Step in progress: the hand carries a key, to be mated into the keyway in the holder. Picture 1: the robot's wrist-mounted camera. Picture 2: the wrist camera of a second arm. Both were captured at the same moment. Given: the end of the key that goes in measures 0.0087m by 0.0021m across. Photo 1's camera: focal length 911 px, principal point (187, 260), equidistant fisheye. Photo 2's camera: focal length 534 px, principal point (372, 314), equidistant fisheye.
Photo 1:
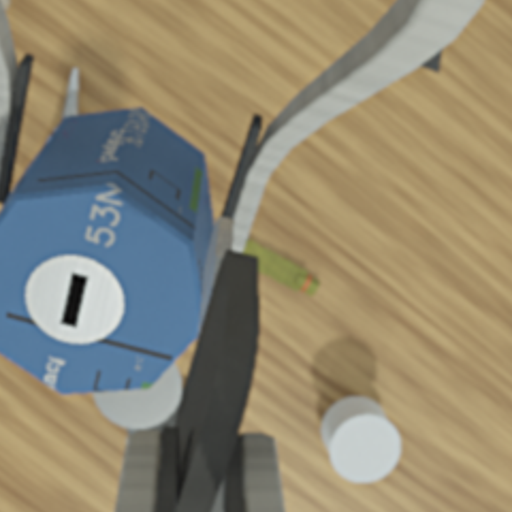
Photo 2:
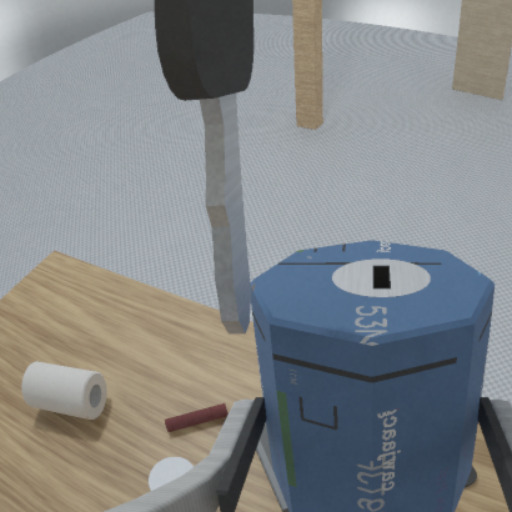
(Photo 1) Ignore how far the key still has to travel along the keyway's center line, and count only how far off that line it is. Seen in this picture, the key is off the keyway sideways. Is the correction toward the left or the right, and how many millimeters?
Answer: Toward the left, 18 mm
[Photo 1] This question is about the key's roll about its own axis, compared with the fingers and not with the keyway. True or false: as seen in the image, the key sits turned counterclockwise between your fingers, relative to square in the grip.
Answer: False
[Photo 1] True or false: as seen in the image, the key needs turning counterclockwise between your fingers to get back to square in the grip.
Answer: True
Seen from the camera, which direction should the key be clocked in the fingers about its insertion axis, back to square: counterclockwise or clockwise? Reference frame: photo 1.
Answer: counterclockwise
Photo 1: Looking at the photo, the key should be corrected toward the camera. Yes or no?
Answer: No
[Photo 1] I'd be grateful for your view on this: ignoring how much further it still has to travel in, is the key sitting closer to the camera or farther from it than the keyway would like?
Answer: closer
